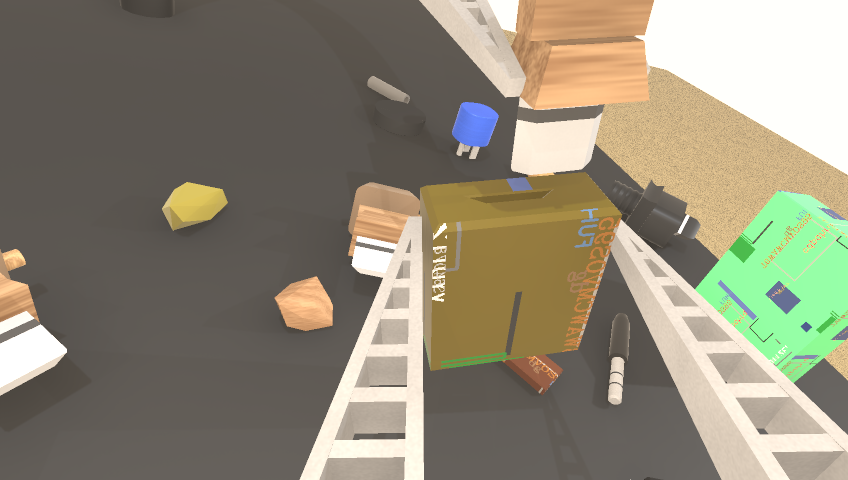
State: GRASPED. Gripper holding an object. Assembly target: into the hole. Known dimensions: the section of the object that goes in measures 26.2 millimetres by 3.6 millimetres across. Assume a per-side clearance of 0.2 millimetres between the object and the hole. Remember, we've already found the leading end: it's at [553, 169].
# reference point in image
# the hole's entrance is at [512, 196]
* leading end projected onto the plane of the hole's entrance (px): [548, 193]
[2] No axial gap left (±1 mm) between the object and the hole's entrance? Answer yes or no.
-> no
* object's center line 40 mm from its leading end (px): [580, 27]
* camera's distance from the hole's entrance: 14.6 cm
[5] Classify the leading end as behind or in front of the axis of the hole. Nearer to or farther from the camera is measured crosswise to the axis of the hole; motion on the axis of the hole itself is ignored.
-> behind
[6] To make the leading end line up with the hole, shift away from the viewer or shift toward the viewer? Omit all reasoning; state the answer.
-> toward
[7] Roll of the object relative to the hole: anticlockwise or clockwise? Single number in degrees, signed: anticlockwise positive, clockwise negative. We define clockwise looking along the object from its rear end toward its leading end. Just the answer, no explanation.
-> +3
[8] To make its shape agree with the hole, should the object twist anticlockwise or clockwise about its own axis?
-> clockwise
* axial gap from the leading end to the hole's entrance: 8.6 mm
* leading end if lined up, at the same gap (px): [515, 171]
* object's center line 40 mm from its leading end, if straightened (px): [581, 28]
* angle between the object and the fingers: 73 degrees
